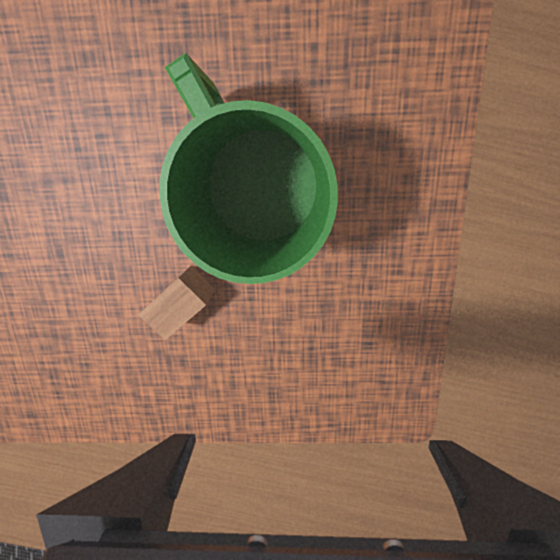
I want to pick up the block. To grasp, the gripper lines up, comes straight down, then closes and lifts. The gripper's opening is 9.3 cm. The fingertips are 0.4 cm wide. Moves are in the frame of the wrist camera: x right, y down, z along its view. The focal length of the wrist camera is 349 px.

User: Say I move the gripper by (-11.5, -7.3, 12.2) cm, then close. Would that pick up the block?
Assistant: No
